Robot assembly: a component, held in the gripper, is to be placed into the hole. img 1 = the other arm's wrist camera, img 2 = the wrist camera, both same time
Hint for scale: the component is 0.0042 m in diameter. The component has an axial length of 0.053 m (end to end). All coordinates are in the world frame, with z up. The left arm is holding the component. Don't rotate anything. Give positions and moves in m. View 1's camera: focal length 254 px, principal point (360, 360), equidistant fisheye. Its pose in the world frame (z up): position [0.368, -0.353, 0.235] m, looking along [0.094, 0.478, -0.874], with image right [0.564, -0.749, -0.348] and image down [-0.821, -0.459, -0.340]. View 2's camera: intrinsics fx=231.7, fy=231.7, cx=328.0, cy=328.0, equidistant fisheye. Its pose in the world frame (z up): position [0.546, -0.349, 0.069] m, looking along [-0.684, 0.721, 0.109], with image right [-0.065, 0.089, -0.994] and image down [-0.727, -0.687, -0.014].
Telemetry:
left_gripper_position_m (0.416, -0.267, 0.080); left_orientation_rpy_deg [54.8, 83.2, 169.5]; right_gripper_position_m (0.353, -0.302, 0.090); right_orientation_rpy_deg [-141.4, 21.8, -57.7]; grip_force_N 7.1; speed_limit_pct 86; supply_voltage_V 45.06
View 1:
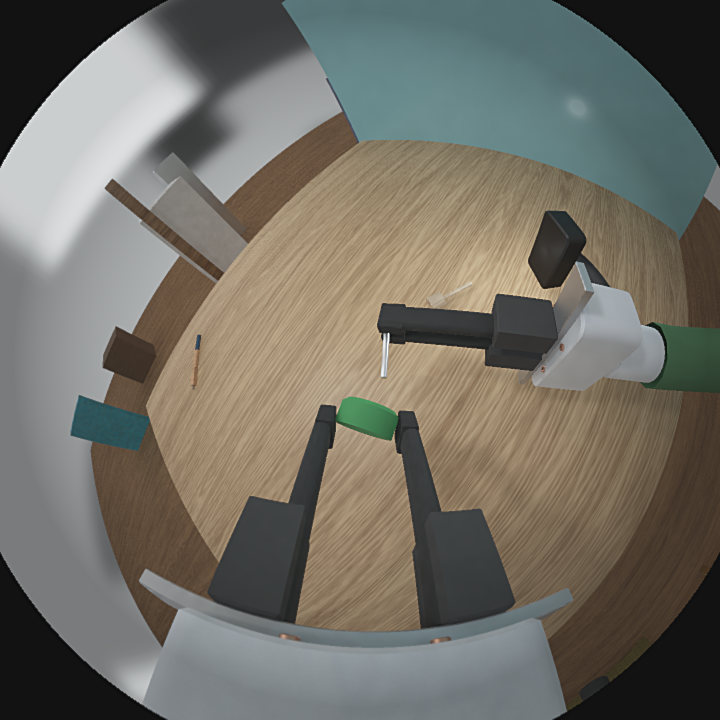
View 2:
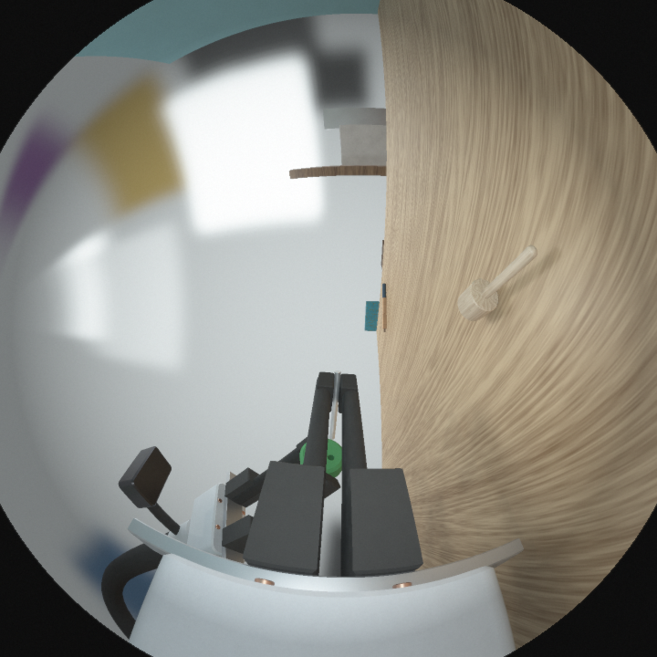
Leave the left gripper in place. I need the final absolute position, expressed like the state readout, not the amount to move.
(0.416, -0.267, 0.080)

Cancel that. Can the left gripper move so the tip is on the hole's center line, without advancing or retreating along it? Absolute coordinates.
(0.417, -0.270, 0.079)

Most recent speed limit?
86%
